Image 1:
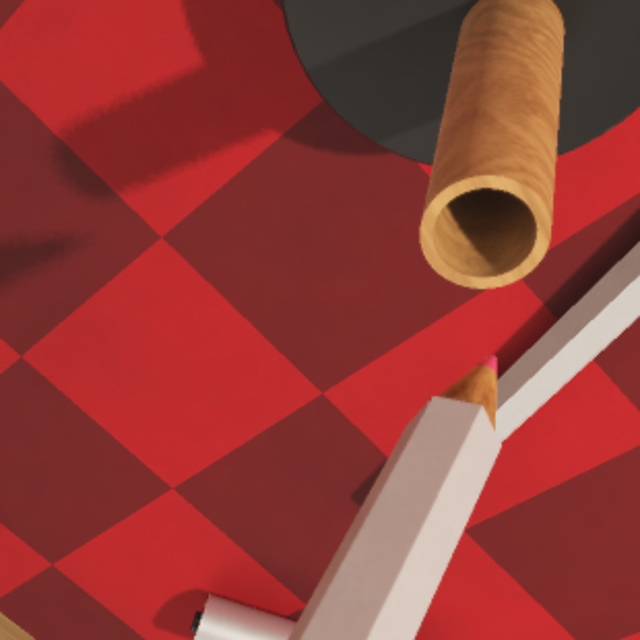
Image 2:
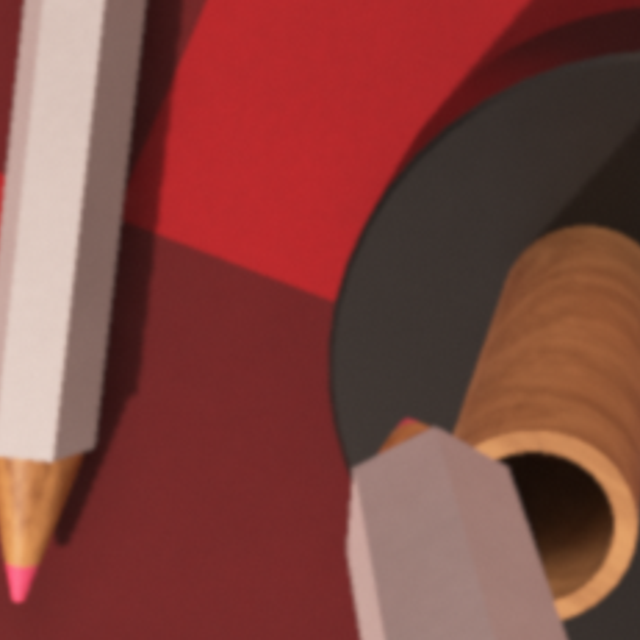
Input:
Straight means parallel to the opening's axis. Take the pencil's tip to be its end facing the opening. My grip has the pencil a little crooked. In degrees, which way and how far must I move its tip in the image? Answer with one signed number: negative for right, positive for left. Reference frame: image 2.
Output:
-10.9°
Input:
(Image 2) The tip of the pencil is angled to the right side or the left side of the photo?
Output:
It is angled to the left side.
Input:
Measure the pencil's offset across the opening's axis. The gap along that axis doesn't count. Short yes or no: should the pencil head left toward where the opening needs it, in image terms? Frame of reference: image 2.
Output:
No
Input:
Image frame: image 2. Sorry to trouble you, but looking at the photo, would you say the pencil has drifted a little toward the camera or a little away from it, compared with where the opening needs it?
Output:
toward
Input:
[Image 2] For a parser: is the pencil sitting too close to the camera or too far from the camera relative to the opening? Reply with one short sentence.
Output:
It is too close to the camera.
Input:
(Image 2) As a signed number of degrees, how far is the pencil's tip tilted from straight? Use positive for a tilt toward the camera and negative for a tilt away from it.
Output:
-4.7°
